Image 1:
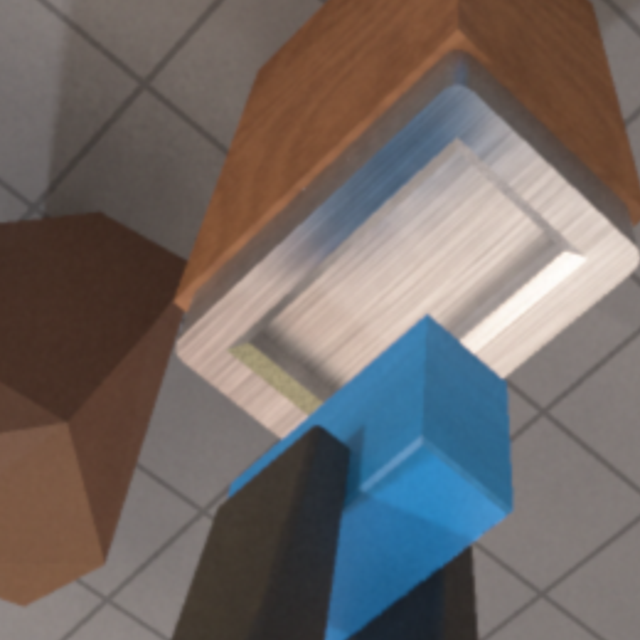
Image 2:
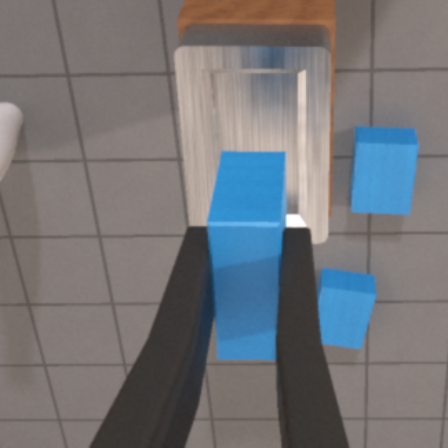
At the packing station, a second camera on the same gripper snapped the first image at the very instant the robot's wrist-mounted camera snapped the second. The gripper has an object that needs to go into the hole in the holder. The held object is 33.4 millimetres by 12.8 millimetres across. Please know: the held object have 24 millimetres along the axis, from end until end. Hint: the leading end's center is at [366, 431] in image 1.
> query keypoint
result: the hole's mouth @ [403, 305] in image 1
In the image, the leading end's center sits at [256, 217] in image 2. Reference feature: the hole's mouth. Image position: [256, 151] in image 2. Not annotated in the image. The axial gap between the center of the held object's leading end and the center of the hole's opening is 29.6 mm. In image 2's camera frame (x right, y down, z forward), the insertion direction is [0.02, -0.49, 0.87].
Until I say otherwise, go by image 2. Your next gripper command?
It's lined up and straight, so slide it straight in.
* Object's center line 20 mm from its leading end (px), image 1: [354, 542]
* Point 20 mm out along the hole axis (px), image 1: [397, 386]
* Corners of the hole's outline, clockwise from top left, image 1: [246, 350], [457, 157], [566, 258], [354, 437]
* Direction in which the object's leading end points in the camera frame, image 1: [0.01, -0.48, 0.88]
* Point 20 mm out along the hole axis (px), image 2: [249, 199]
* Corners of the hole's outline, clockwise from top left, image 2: [209, 76], [297, 77], [298, 219], [218, 219]
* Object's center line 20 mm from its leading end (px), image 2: [248, 281]
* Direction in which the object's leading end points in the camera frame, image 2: [0.02, -0.49, 0.87]
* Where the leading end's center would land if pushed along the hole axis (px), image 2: [265, 144]
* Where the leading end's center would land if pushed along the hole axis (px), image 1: [379, 304]
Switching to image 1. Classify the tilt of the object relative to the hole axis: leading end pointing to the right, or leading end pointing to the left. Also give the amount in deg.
0.0°
